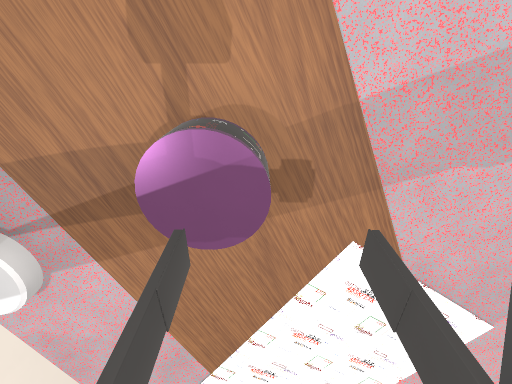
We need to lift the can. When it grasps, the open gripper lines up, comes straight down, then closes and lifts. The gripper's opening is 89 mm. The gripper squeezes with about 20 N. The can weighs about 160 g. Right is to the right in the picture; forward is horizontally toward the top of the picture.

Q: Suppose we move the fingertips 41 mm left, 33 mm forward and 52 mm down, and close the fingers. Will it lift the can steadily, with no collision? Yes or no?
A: Yes
